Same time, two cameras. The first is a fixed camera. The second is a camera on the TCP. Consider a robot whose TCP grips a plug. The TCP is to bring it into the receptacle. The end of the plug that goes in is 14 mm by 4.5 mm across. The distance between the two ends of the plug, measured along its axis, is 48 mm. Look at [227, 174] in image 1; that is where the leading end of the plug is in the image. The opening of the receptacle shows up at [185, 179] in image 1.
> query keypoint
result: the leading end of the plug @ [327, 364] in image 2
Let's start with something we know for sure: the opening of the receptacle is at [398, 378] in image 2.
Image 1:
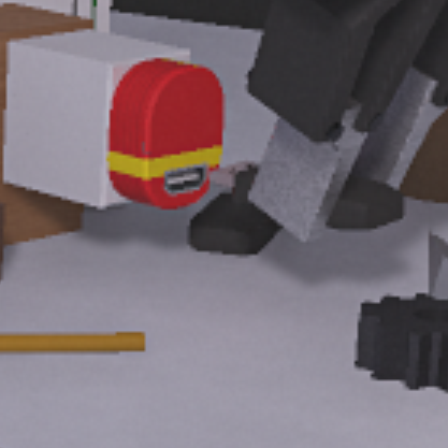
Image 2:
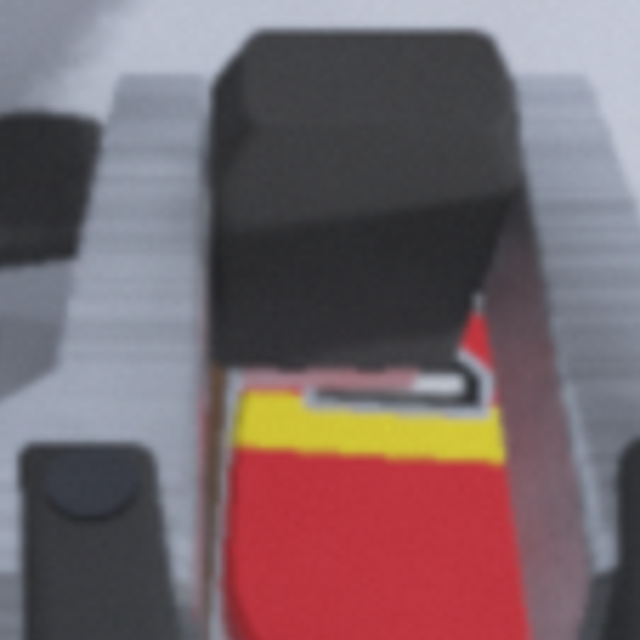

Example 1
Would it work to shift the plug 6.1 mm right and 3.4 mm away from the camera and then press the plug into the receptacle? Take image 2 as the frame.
Not yet. Turn the plug 4° clockwise, as seen from its tail end. Then make that move, and push it straight in.

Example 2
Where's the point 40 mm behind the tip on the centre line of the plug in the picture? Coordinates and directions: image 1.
[358, 205]

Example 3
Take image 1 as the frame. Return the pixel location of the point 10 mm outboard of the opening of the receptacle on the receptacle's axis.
[216, 187]

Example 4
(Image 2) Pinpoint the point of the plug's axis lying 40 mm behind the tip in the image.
[364, 137]

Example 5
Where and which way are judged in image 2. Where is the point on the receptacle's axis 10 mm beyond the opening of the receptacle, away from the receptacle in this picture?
[412, 336]

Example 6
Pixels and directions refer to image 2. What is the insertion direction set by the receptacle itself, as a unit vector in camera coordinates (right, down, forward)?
[-0.03, 0.53, 0.85]

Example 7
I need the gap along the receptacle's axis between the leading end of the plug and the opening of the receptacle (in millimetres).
7.8 mm

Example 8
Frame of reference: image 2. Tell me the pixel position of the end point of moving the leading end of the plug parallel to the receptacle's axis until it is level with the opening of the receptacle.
[320, 395]

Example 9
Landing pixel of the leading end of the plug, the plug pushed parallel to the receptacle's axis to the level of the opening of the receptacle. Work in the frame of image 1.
[203, 168]
